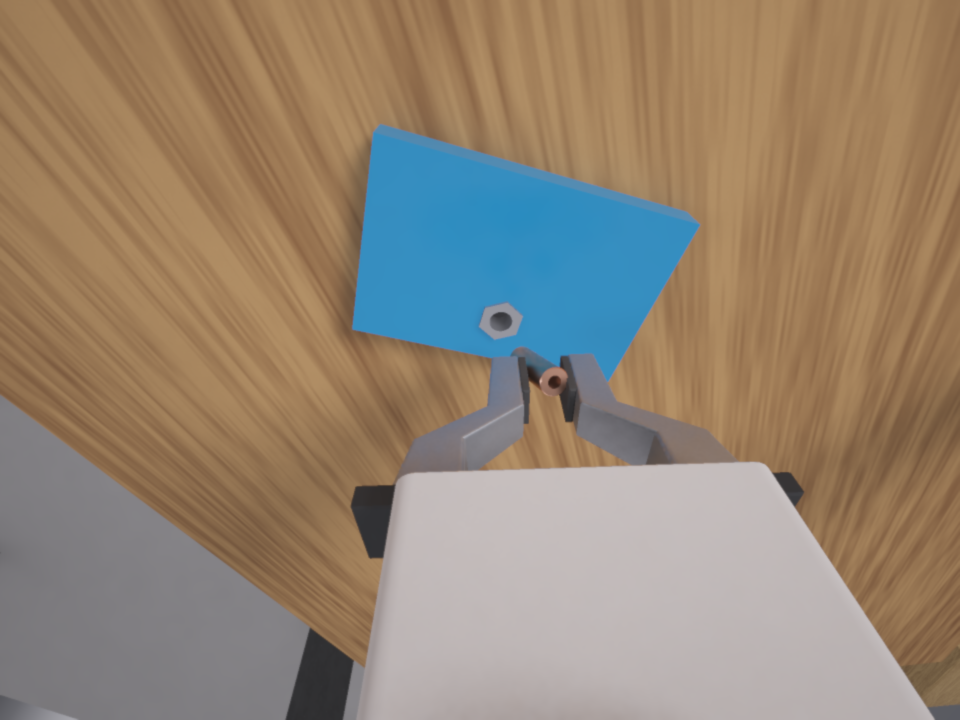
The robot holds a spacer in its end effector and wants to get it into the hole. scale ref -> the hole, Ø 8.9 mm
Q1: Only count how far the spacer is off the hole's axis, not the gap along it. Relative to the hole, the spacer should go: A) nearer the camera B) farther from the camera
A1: A

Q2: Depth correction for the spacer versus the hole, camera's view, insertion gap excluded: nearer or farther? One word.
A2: nearer

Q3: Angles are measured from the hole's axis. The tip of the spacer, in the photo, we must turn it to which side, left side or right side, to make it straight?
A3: right

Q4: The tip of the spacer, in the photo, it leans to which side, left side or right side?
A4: left

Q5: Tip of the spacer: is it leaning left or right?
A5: Left.

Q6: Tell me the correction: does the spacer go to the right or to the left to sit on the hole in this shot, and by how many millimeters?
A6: To the left, 6.0 millimeters

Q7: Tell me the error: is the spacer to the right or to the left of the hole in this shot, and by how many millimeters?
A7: To the right, 6.0 millimeters

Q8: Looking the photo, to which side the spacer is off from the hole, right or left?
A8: Right

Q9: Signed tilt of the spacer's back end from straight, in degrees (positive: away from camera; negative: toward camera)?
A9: -21.9°
